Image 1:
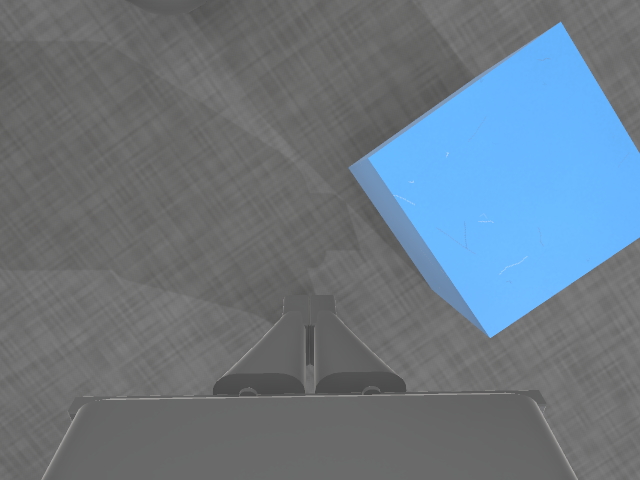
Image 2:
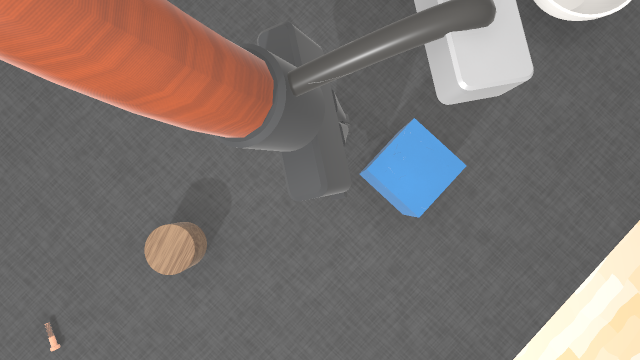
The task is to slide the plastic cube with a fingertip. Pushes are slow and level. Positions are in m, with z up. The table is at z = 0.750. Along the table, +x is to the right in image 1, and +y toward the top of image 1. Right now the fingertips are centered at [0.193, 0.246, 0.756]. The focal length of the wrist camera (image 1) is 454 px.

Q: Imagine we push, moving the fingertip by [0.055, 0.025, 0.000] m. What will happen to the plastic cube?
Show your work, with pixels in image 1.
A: The push goes from [309, 315] to [456, 250].
In image 1, it goes mostly right.
The center of mass is at [481, 186]. Projected to the push's height, it's at [457, 186].
The push's line passes below the center of mass.
Pushing right, below the center of mass, turns it counterclockwise.
Answer: It slides, and turns counterclockwise by about 35° (seen from above).
